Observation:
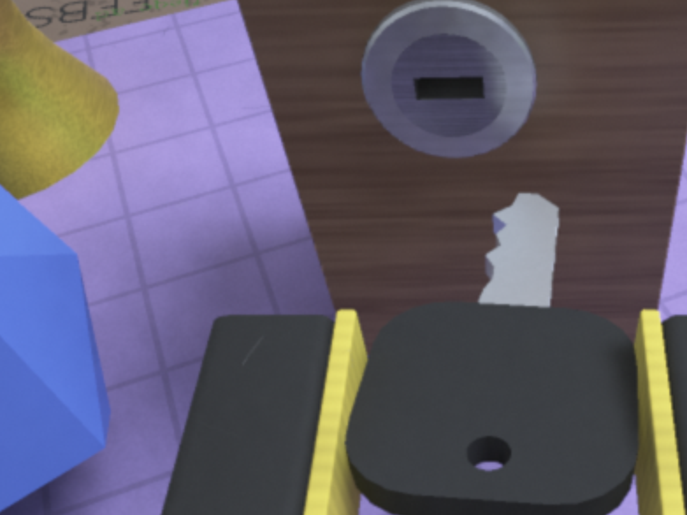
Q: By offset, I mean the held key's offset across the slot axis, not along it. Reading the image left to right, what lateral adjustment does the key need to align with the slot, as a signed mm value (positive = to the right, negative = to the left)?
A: -10.2 mm
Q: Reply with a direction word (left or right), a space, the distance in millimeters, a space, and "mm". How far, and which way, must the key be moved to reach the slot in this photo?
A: left 10.2 mm
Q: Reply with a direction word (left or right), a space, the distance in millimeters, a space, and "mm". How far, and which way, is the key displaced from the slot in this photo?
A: right 10.2 mm
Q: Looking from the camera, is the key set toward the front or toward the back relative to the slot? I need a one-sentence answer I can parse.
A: It is set toward the back.
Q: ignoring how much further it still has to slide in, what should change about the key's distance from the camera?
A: make it closer
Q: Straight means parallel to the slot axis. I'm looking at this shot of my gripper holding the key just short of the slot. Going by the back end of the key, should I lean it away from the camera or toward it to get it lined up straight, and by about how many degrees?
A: Away from the camera, 10.0°
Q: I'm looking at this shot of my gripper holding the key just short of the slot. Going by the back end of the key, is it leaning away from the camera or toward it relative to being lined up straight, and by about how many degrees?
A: Toward the camera, 10.0°
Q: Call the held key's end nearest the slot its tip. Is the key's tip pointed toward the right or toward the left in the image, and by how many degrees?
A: Toward the right, 5.5°
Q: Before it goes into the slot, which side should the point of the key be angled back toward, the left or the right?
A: It should be angled back toward the left.
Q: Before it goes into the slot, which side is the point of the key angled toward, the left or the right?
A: It's angled toward the right.
